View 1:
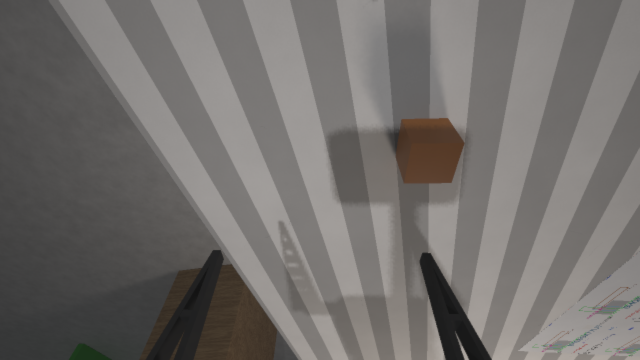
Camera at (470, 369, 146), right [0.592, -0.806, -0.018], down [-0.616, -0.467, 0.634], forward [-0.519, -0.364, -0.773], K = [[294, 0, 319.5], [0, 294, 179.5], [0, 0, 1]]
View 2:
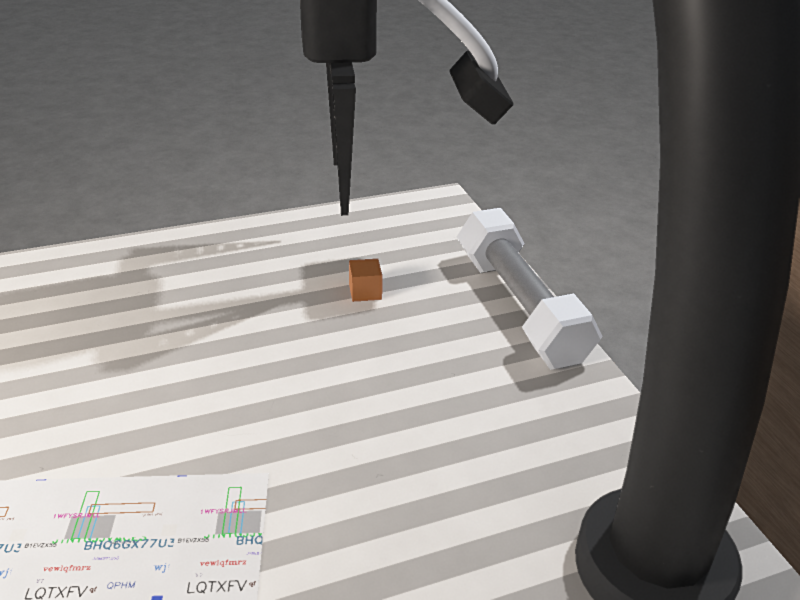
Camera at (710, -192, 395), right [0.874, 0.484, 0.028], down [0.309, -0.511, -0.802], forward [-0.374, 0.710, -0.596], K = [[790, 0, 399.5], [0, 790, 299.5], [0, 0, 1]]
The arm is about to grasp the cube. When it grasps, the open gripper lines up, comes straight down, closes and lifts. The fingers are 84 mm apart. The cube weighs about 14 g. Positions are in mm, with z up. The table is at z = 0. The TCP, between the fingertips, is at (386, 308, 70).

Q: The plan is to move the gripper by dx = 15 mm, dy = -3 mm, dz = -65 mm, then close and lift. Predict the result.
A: A finger hits the cube on the way in.
